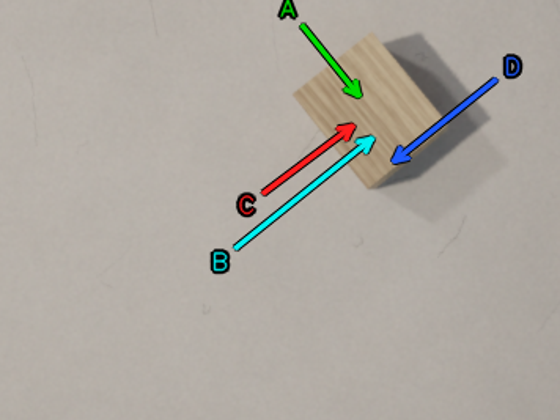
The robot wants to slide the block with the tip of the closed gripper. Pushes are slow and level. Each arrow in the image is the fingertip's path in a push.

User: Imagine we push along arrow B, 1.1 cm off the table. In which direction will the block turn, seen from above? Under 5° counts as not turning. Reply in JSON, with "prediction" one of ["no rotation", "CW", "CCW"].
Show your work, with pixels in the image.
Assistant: The push goes from (236, 247) to (371, 138).
In the image, it goes mostly right.
The center of mass is at (373, 112).
The push's line passes below the center of mass.
Pushing right, below the center of mass, turns it counterclockwise.
Answer: {"prediction": "CCW"}
